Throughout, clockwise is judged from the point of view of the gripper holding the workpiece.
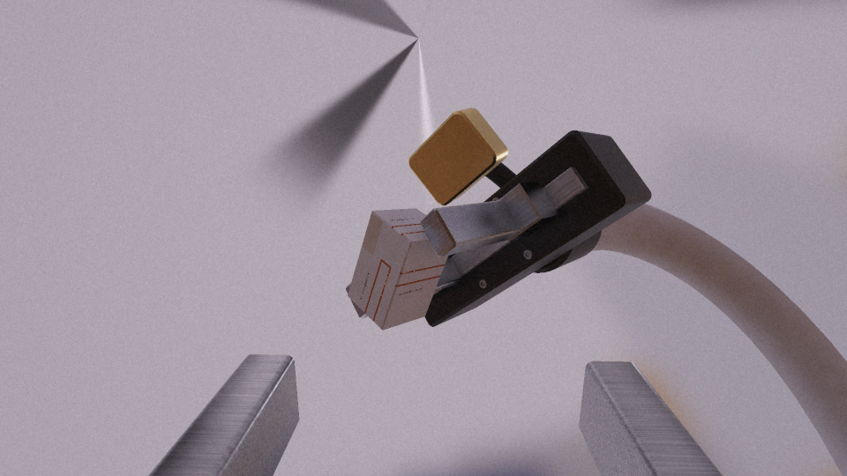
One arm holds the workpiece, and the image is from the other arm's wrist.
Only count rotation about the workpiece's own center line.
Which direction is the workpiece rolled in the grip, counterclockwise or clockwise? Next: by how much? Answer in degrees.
30 deg clockwise
